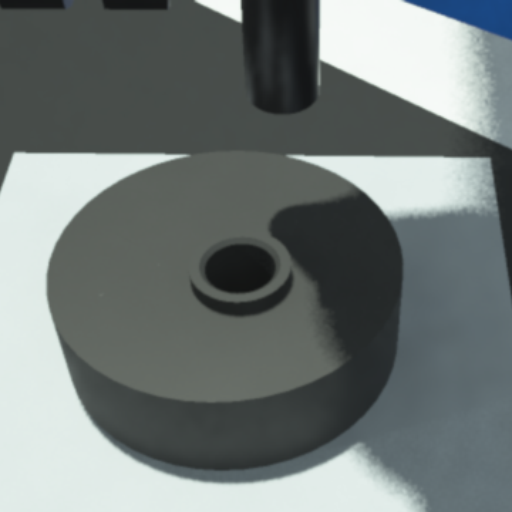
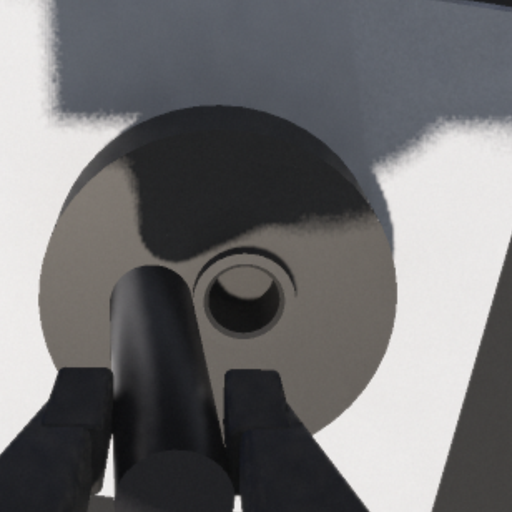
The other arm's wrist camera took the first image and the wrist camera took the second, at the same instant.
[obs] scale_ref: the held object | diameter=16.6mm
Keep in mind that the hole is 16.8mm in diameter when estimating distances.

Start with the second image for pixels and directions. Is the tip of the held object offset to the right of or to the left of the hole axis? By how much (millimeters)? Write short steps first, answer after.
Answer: Tip at (151, 303), hole at (244, 302)
Gap along the axis ≈ 33.0 mm
Pushed straight in, it lands at (156, 248)
Its miss has a component of 86.7 px to the left
Scale that way ≈ 4.31 px/mm
Offset = 86.7 / 4.31 = 20.1 mm
Answer: 20.1 mm left
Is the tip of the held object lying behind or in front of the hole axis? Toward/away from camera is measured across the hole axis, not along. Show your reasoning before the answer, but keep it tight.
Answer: The second image: tip at (151, 303), hole at (244, 302)
The first image: tip at (282, 90), hole at (239, 264)
Let g be the gap along the axis, d the offset away from the second image's camera, and s the offset to the right in the second image
s ≈ -20.1 mm
In the second image it looks -2.0 mm out along the axis: 0.39 g + 0.92 d + 0.1 s = -2.0
In the first image it looks 38.1 mm out along the axis: 0.72 g - 0.03 d - 0.7 s = 38.1
Solving: g = 32.8 mm, d = -13.9 mm
Answer: In front
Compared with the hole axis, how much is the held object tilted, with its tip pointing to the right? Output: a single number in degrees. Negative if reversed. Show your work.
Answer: Tip at (151, 303)
50 mm back along its center line: (165, 424)
If it were straight, that would be at (140, 426)
The difference has a component of 25.4 px to the right
At about 6.41 px/mm, that's 25.4 / 6.41 = 4.0 mm
Its rear end leans asin(4.0 / 50) = 5° that way, so its tip points to the left
Answer: -5
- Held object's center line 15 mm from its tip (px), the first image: (281, 33)
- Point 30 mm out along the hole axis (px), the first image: (230, 163)
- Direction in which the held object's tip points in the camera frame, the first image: [-0.02, 0.60, 0.80]
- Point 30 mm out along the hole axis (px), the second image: (251, 357)
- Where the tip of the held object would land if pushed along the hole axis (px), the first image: (287, 202)
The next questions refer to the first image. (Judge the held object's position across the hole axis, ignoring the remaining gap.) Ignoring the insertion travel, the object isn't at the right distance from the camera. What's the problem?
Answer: It's too far from the camera.
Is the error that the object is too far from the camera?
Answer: Yes
